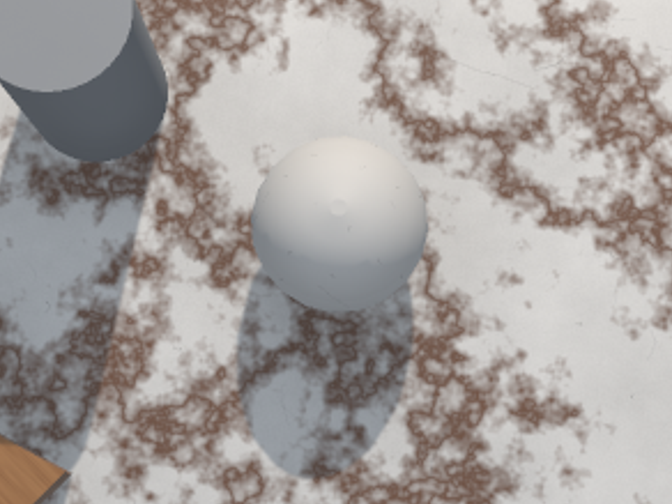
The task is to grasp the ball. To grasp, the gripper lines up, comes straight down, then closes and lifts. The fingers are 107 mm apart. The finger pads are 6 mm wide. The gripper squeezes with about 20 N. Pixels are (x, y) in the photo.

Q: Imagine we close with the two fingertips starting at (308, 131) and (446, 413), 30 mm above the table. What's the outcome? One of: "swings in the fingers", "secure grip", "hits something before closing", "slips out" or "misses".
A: secure grip
